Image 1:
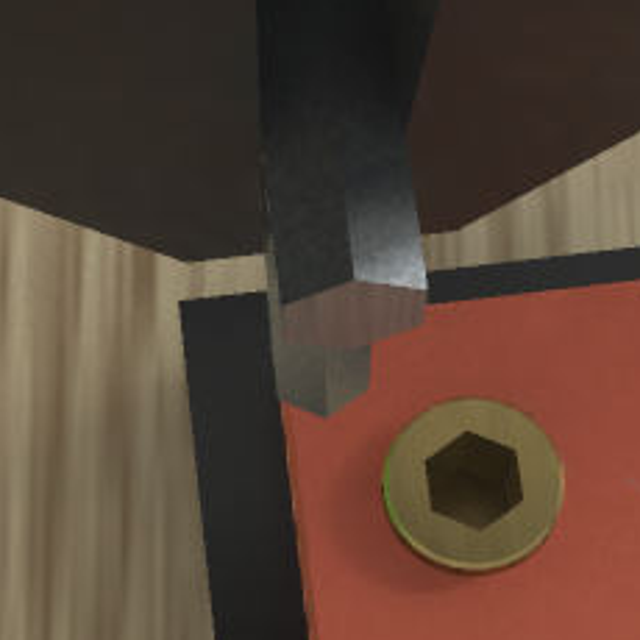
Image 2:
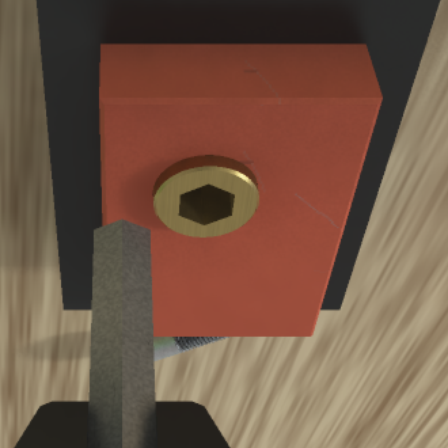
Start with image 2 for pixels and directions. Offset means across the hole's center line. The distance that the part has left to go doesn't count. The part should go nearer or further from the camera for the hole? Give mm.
Further, 7.6 mm.

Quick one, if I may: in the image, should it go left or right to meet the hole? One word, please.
right

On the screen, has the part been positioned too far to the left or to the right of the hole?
It has been positioned too far to the left.

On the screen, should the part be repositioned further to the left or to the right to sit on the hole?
It should be repositioned further to the right.
